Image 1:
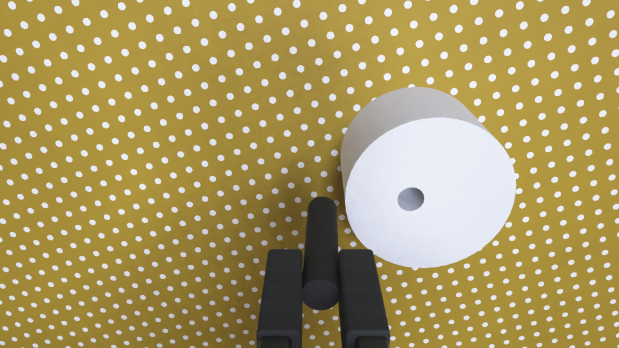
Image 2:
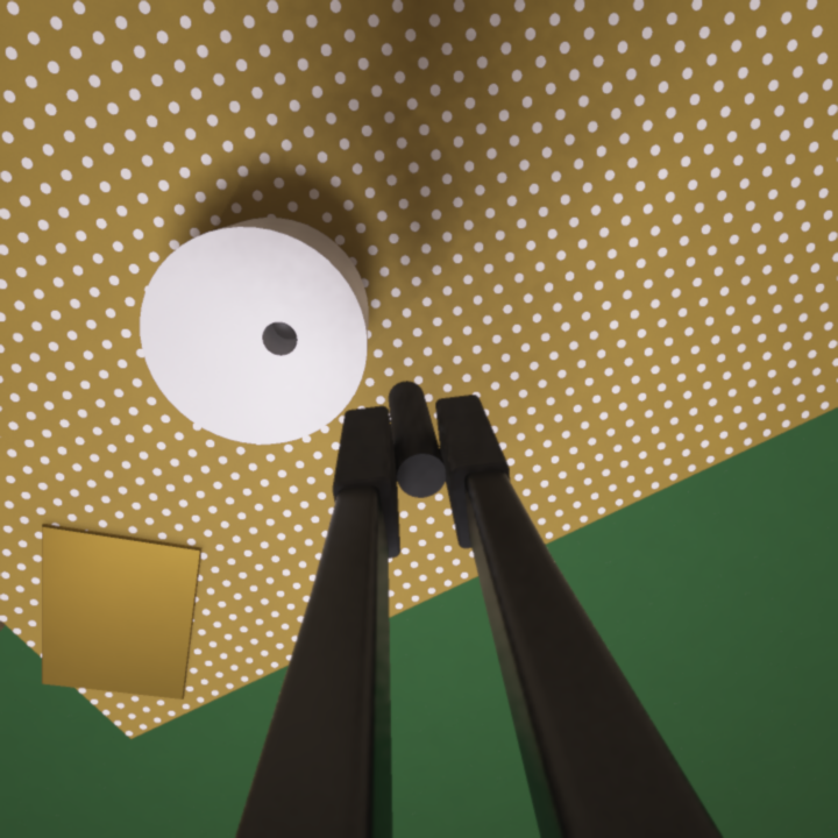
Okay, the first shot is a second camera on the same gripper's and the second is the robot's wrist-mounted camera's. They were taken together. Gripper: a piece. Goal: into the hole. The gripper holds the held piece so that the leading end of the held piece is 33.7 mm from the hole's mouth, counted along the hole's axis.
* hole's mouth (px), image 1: (410, 199)
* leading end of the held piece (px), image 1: (322, 209)
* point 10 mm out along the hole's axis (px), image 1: (415, 210)
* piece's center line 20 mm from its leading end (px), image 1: (321, 240)
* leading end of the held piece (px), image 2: (406, 398)
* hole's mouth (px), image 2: (279, 338)
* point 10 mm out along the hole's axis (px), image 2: (274, 347)
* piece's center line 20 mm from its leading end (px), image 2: (411, 425)
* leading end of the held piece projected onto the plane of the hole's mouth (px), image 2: (401, 363)
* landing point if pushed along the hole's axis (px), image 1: (321, 170)
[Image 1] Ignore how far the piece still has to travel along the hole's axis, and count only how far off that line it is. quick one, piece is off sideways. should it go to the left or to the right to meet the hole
to the right
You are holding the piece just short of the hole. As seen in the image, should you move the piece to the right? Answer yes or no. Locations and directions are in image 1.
Yes
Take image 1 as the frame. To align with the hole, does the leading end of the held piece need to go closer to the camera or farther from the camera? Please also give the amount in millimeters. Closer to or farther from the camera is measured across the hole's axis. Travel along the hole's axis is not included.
22.0 mm farther
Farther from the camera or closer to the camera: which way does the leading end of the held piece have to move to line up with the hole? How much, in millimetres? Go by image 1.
22.0 mm farther
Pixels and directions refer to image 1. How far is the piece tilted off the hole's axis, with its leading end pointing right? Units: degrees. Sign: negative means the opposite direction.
1
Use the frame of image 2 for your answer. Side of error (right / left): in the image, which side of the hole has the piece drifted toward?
Right
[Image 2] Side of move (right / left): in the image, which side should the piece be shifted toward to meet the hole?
Left
